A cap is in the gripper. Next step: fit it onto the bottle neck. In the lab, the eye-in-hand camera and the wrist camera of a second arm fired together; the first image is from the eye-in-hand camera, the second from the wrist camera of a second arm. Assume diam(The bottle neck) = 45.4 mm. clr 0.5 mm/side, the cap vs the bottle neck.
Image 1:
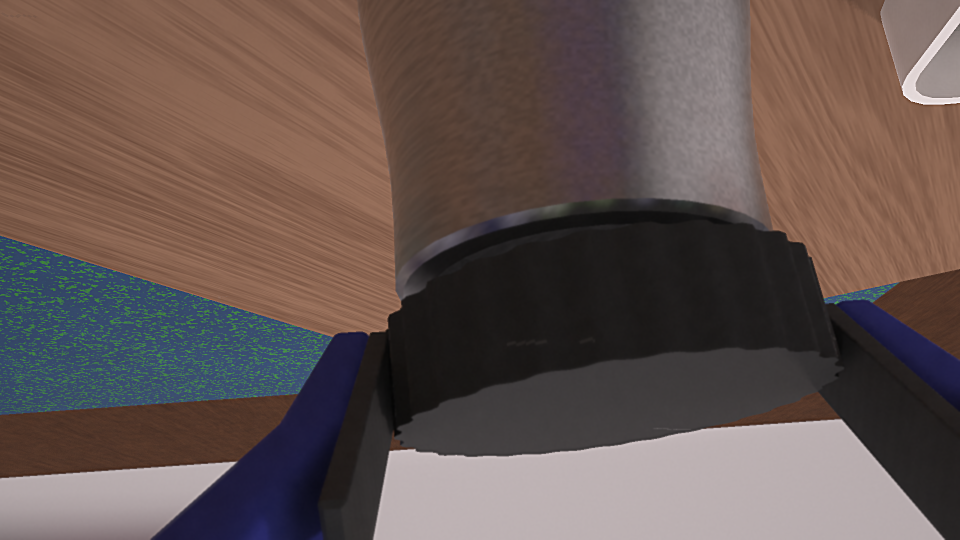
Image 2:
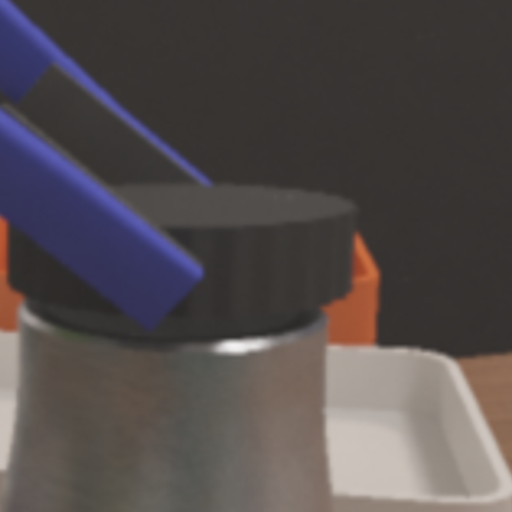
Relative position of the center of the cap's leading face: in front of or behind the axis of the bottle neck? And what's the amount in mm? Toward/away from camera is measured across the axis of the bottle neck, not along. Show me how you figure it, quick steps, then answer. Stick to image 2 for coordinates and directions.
Image 2: leading end at (174, 284), bottle neck at (169, 304)
Image 1: leading end at (594, 311), bottle neck at (582, 287)
Let g be the gap along the axis, d the offset away from image 2's camera, and s the offset to the right in image 2
s ≈ 0.7 mm
In image 2 it looks 3.1 mm out along the axis: 0.97 g + 0.25 d = 3.1
In image 1 it looks 1.0 mm across the axis (right is positive): 1.0 d - 0.07 s = 1.0
Solving: g = 2.9 mm, d = 1.0 mm
Answer: 1.0 mm behind

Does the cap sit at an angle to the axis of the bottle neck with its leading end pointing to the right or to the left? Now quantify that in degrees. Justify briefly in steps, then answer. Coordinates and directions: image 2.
Leading end at (174, 284)
10 mm back along its center line: (175, 220)
If it were straight, that would be at (176, 220)
The difference has a component of 0.5 px to the left
At about 6.88 px/mm, that's 0.5 / 6.88 = 0.1 mm
Its rear end leans asin(0.1 / 10) = 1° that way, so its leading end points to the right
Answer: 1 deg right

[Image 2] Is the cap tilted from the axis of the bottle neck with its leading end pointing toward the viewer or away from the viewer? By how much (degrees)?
3 deg toward
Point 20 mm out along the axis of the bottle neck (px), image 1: (602, 453)
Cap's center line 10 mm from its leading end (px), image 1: (609, 391)
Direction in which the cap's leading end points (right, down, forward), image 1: [-0.12, -0.92, 0.37]
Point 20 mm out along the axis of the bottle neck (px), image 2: (172, 175)
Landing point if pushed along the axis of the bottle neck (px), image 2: (173, 303)
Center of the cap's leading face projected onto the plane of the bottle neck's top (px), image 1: (591, 288)

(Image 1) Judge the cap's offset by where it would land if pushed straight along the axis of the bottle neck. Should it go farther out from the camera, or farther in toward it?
Farther in toward the camera, 0.8 mm.

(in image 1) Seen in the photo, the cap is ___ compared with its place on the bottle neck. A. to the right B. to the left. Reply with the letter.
A

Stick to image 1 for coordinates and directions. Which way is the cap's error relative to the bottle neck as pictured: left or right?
Right
